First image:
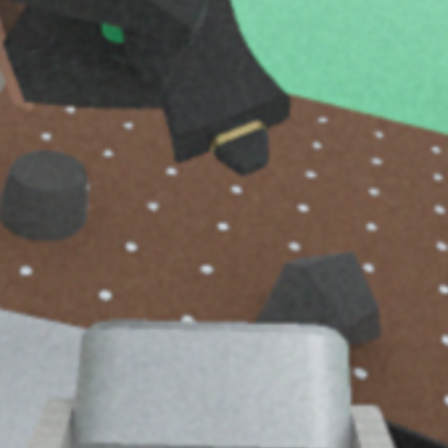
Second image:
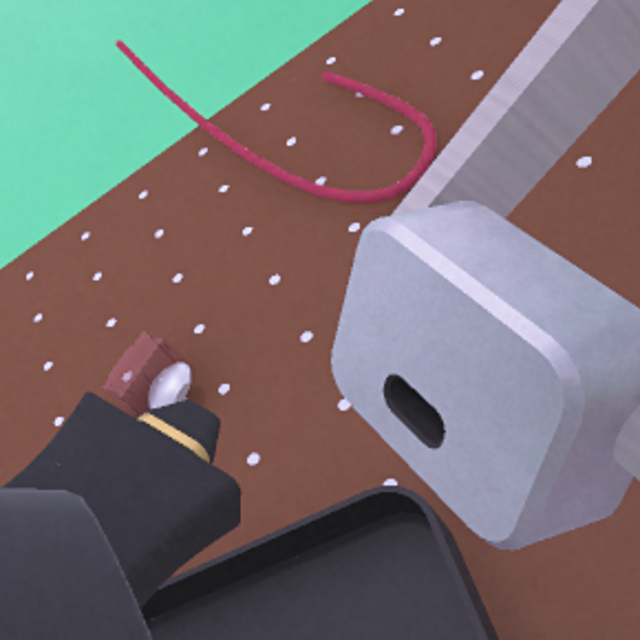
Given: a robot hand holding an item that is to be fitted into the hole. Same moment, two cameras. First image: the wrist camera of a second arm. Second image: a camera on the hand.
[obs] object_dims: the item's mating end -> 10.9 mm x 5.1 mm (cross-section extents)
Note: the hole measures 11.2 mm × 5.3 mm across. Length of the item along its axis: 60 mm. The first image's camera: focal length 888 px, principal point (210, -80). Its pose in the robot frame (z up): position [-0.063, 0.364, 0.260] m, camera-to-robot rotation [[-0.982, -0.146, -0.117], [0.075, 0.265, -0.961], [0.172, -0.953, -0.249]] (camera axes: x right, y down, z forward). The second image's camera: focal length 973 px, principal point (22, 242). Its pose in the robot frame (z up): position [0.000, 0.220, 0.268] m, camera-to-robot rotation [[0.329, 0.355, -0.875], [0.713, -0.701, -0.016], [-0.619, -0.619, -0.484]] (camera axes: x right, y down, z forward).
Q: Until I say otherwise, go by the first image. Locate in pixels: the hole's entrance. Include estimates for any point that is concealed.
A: (219, 353)
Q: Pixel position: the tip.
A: (254, 168)
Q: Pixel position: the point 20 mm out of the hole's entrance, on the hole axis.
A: (221, 233)
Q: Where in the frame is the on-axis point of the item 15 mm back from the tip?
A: (221, 105)
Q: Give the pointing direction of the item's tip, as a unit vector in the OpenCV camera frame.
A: [0.40, 0.63, -0.66]
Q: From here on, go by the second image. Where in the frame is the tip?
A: (202, 413)
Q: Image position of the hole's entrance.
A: (413, 410)
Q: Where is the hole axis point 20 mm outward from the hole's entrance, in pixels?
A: (291, 445)
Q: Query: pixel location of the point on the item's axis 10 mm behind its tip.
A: (155, 460)
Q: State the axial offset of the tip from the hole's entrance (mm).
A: 30.7
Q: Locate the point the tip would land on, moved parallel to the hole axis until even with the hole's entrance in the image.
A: (392, 363)
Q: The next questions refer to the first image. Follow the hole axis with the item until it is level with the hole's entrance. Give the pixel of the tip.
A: (255, 349)
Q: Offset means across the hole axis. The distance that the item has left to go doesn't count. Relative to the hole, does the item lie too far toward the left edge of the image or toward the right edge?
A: It lies too far toward the right edge.
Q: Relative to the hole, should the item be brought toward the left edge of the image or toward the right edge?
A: It should be brought toward the left edge.
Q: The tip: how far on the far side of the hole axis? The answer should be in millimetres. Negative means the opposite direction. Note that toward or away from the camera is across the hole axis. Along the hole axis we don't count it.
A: -3.9
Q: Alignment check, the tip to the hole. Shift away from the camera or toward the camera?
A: Away
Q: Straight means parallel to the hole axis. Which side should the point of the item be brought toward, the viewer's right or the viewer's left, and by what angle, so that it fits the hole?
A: The viewer's left, 25°
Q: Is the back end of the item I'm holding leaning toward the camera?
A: No.
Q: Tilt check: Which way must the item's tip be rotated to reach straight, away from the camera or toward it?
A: The tip must be rotated 9° away from the camera.
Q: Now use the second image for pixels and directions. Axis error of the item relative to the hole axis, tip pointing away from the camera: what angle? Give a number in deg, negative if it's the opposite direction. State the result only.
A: 10
